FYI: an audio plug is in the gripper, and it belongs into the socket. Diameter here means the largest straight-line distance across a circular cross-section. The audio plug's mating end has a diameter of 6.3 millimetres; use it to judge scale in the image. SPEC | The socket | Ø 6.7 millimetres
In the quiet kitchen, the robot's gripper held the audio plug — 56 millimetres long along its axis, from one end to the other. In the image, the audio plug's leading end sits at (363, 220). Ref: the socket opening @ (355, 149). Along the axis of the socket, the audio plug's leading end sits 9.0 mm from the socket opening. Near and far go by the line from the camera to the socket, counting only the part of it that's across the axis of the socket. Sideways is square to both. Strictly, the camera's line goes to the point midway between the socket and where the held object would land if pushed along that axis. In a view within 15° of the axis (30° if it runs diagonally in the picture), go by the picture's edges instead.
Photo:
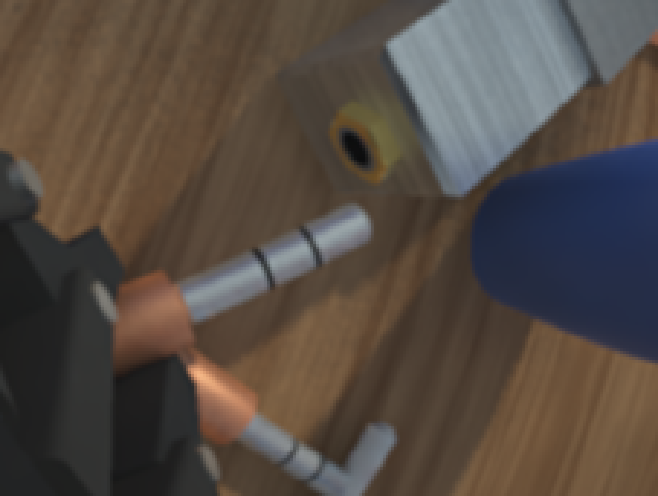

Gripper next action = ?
Swing the audio plug's tail end 11 degrees toward the bottom of the picture and 6 degrees nearer to the camera, pivoting on its tip. Move the audio plug 9.5 mm toward the top of the picture and 5.6 mm further from the camera. Then slide it straight in.
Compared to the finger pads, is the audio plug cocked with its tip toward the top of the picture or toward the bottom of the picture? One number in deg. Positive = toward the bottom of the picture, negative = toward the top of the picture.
8
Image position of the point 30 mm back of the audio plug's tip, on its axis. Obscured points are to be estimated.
(178, 306)
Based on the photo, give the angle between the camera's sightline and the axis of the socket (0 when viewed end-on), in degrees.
62 degrees
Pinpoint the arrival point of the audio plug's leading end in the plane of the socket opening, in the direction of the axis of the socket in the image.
(405, 187)
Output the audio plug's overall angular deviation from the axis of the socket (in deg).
12 degrees
